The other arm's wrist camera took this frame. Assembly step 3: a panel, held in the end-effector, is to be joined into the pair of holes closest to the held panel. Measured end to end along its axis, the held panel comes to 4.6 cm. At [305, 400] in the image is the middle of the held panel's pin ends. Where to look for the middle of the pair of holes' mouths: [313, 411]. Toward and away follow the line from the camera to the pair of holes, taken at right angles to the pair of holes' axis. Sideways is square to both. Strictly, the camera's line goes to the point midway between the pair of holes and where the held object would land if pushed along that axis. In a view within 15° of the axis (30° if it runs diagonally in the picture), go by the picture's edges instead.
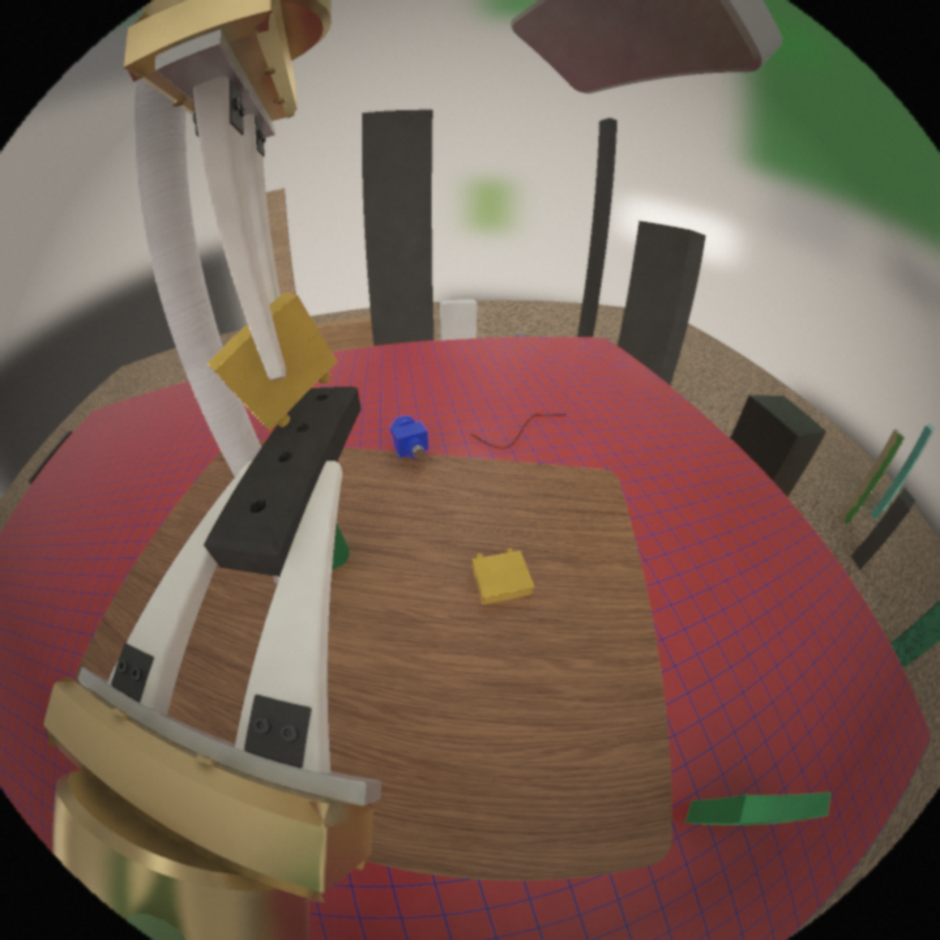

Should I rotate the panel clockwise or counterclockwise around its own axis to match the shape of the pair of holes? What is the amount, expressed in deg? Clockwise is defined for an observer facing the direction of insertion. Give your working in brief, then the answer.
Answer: Across its leading end, its midline runs from [280, 427] to [330, 375]
Matched to the pair of holes, that would run from [296, 429] to [314, 375]
So it's rolled about 38° clockwise
Final answer: Counterclockwise, 38°
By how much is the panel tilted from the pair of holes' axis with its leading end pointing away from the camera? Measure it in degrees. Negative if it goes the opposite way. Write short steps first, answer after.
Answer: Leading end at [305, 400]
10 mm back along its center line: [294, 386]
If it were straight, that would be at [300, 381]
The difference has a component of 1.6 px toward the camera
At about 0.87 px/mm, that's 1.6 / 0.87 = 1.8 mm
Its tail end leans asin(1.8 / 10) = 10° that way, so its leading end points away from the camera
Final answer: +10
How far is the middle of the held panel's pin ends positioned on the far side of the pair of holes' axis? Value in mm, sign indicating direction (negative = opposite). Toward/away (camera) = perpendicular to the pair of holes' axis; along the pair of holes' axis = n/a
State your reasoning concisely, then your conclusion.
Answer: Leading end at [305, 400], pair of holes at [313, 411]
Gap along the axis ≈ 7.9 mm
Pushed straight in, it lands at [309, 414]
Its miss has a component of 2.5 px toward the camera
Scale that way ≈ 0.97 px/mm
Offset = 2.5 / 0.97 = 2.6 mm
Final answer: -2.6
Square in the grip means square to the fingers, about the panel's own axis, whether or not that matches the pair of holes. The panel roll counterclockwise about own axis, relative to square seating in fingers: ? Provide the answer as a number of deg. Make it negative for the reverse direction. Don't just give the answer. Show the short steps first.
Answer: Across its leading end, its midline runs from [280, 427] to [330, 375]
Square in the fingers, that would run from [276, 417] to [336, 383]
So it's rolled about 29° counterclockwise
Final answer: +29
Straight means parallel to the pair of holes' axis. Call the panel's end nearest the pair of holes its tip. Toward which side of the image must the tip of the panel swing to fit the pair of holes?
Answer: Left
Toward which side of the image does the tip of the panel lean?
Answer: Right
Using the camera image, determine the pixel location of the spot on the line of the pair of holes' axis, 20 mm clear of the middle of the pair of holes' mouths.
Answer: [304, 374]
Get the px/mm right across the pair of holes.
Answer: 2.0
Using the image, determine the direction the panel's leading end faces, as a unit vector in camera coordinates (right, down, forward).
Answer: [0.18, 0.49, 0.85]
